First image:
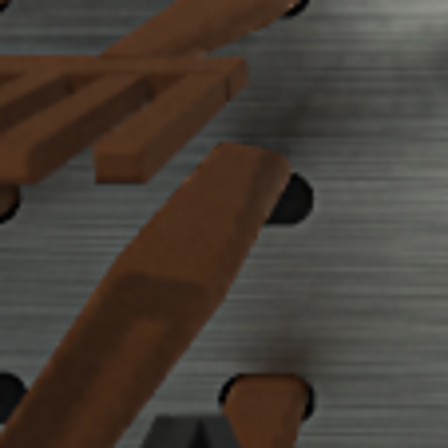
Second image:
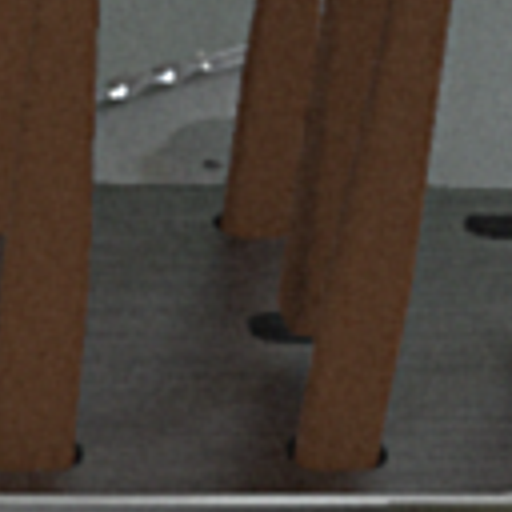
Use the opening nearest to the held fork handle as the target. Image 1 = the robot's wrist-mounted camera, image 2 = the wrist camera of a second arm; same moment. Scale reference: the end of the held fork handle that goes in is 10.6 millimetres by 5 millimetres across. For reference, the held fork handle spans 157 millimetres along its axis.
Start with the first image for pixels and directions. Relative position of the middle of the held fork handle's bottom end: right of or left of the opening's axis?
left
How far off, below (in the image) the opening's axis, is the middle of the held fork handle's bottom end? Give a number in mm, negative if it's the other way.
-5.9
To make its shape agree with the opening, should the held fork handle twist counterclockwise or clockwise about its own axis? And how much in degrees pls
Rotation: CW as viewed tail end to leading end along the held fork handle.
11° counterclockwise
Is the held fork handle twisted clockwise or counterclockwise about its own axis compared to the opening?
clockwise
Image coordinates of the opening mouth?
[264, 198]
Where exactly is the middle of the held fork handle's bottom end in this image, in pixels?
[253, 159]
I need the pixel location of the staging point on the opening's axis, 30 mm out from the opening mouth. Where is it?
[232, 254]
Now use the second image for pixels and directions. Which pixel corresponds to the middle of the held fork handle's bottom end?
[311, 330]
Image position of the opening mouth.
[292, 327]
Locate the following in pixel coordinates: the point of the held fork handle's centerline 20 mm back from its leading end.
[332, 203]
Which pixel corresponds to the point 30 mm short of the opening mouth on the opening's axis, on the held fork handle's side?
[323, 137]
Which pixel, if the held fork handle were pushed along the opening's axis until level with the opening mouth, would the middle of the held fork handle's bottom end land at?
[307, 352]
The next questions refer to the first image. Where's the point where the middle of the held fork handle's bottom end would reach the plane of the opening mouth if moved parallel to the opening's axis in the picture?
[257, 154]
